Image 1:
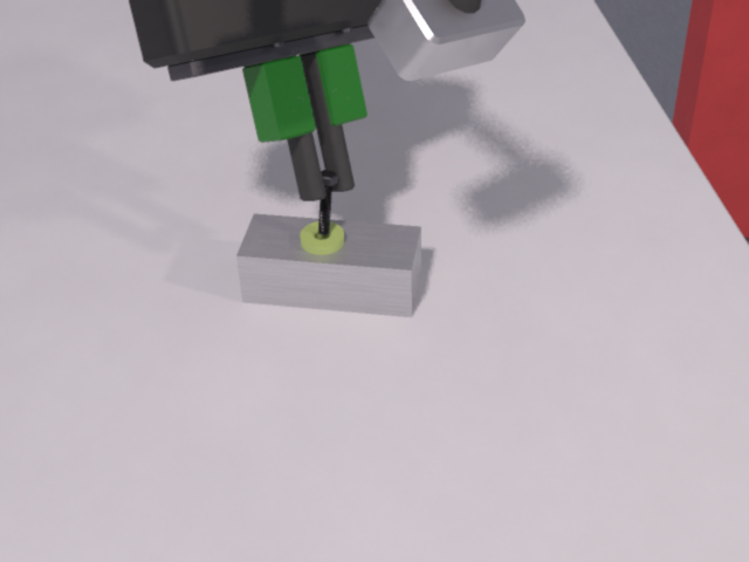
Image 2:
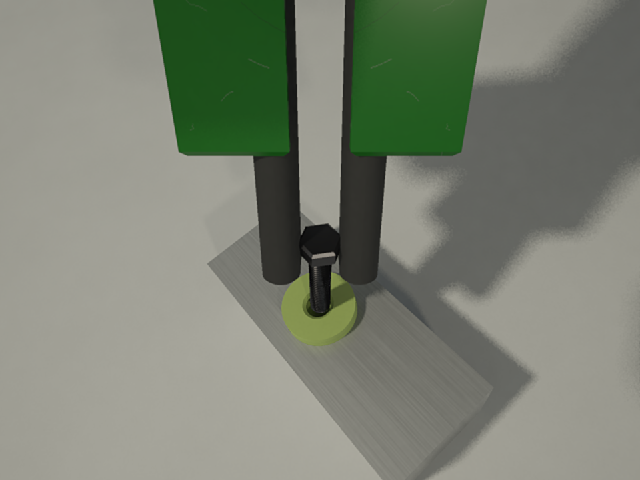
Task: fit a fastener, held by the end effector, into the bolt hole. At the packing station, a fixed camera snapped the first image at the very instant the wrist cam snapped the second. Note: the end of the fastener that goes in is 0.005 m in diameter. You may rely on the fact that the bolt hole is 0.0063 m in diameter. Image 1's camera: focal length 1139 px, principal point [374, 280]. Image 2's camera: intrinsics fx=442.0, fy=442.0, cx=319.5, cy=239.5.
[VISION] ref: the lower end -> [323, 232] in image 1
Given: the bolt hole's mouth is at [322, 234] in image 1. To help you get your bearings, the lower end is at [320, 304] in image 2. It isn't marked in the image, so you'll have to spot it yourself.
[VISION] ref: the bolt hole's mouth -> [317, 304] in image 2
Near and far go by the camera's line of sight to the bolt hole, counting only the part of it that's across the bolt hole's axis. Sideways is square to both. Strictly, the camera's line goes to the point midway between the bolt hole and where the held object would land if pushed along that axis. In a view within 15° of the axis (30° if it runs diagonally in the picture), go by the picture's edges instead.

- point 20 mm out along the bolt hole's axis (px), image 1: [319, 195]
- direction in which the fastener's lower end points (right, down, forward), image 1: [-0.08, 0.85, 0.52]
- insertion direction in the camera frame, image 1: [0.03, 0.77, 0.64]
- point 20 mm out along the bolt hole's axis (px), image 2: [300, 264]
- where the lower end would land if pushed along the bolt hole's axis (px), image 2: [320, 305]
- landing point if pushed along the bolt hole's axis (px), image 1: [323, 233]

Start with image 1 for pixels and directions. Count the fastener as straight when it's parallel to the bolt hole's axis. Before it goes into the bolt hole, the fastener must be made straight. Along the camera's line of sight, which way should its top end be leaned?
Toward the camera

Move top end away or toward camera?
toward

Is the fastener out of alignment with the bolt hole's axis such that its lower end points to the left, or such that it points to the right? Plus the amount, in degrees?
left, 6.7 degrees

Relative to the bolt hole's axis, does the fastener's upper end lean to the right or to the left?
right

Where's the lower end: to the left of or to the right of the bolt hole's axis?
right

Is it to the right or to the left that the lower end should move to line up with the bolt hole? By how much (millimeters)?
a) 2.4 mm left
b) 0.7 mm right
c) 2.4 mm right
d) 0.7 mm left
d
